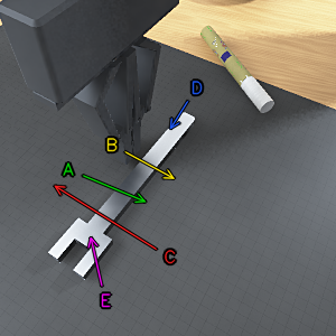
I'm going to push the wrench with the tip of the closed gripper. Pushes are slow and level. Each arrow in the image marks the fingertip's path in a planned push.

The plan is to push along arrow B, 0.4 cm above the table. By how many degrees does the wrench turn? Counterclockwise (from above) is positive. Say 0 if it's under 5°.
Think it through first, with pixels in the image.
The push goes from (125, 152) to (173, 178).
In the image, it goes mostly right.
The center of mass is at (130, 188).
The push's line passes above the center of mass.
Pushing right, above the center of mass, turns it clockwise.
Answer: -27
